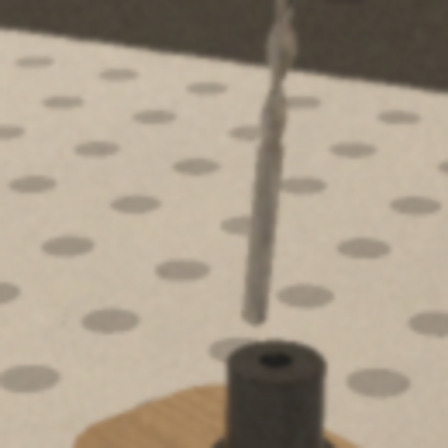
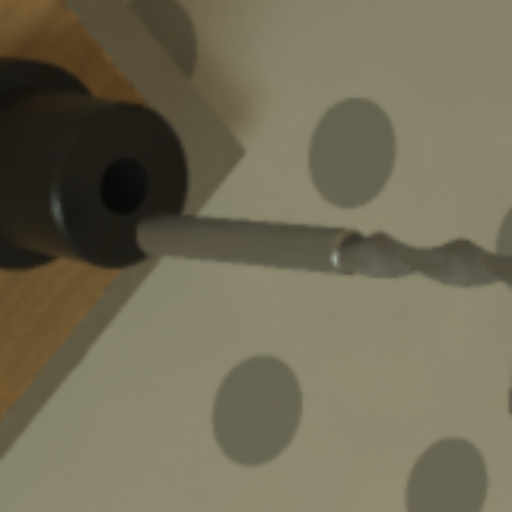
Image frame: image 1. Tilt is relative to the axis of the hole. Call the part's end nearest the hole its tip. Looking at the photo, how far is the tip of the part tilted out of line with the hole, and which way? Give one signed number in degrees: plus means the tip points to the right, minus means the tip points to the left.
-5°
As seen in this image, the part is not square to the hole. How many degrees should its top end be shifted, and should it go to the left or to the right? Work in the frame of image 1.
5 degrees, to the left
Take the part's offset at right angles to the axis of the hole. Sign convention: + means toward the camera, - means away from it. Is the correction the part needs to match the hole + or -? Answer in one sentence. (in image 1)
The correction is +.
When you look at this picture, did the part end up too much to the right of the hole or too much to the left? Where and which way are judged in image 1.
left
